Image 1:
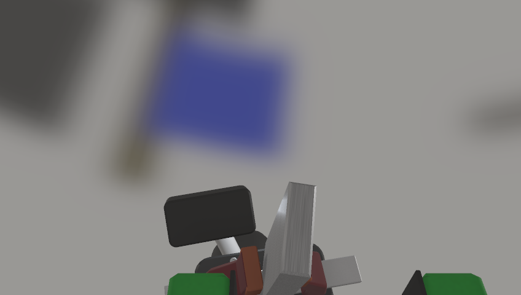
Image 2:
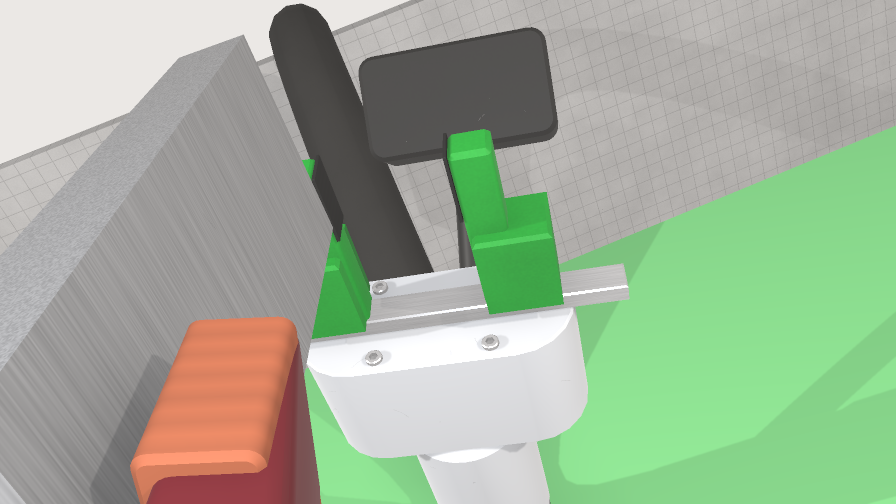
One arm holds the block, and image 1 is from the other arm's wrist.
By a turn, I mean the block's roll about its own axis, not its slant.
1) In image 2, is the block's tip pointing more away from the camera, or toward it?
Away

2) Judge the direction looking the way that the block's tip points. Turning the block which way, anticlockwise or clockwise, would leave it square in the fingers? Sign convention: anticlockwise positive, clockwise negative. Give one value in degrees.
-17
